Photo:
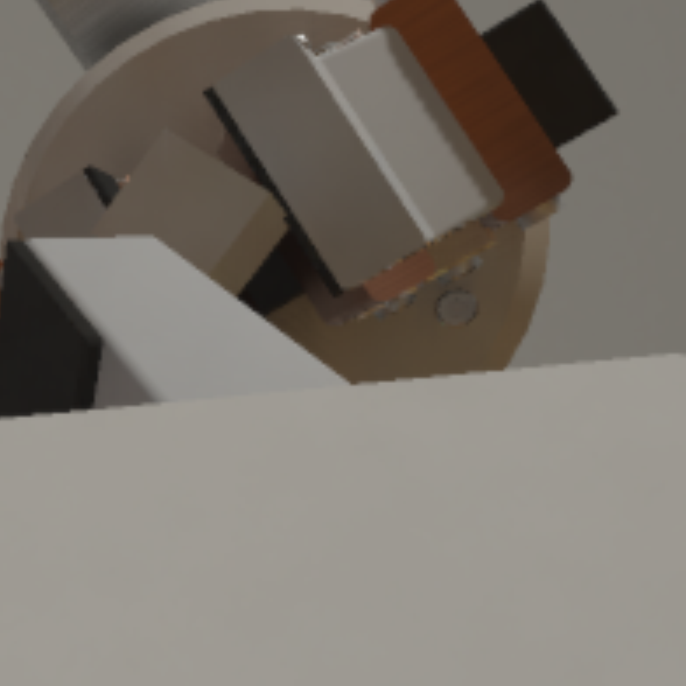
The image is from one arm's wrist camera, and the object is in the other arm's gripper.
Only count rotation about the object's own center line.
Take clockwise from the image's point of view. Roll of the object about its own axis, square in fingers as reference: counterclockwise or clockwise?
Counterclockwise
